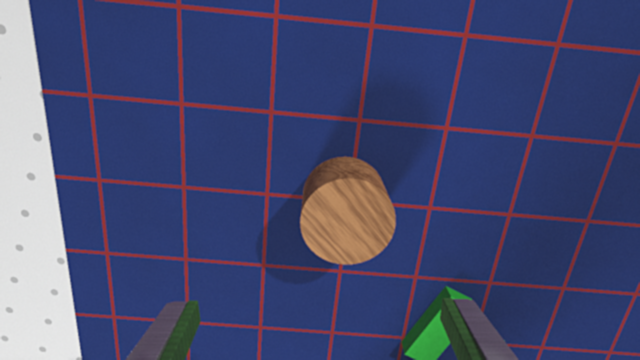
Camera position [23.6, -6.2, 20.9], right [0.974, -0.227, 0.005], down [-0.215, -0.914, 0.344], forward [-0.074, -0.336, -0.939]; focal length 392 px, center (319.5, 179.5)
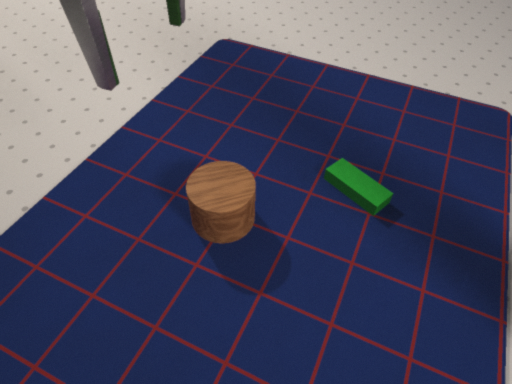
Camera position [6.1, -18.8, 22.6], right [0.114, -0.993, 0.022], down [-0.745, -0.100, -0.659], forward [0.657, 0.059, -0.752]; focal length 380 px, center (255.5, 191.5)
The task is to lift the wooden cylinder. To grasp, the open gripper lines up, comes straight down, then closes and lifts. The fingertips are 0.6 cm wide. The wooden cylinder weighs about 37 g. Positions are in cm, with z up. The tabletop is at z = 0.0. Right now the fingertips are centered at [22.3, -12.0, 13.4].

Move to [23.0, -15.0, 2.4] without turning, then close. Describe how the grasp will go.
It's held firmly, and lifts cleanly.
